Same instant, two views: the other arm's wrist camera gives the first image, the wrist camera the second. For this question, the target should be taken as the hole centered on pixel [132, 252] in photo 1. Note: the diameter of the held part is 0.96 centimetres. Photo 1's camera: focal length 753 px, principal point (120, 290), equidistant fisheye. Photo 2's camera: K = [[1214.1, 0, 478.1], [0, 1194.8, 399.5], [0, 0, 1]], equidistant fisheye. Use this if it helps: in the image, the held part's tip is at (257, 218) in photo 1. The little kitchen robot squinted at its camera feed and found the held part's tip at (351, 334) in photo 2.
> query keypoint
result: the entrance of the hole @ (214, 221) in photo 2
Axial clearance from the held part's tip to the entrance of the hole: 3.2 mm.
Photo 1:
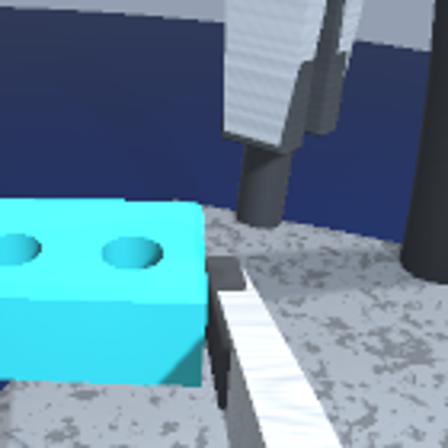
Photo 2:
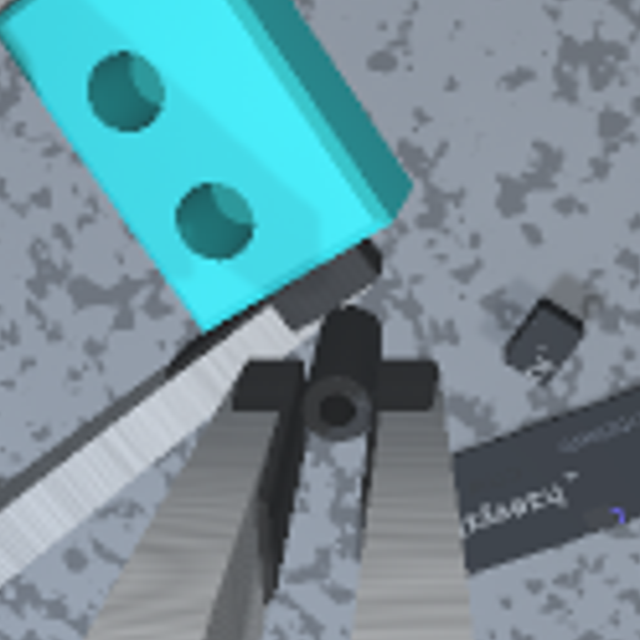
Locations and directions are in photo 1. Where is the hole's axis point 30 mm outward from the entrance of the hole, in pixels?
(131, 108)

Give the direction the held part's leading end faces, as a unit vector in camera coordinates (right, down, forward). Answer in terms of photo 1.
[-0.06, 0.87, 0.49]

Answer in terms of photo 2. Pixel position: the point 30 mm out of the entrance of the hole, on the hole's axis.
(144, 291)

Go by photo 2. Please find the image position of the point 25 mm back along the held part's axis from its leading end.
(337, 407)

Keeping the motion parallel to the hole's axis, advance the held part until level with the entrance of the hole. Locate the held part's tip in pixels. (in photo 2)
(355, 326)

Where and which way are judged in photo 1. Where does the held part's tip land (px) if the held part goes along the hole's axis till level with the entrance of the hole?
(256, 232)

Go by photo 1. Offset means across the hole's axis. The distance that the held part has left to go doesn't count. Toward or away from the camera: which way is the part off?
Away from the camera

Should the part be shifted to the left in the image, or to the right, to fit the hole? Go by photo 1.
It should be shifted to the left.

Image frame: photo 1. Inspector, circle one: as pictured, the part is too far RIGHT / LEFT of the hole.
Right
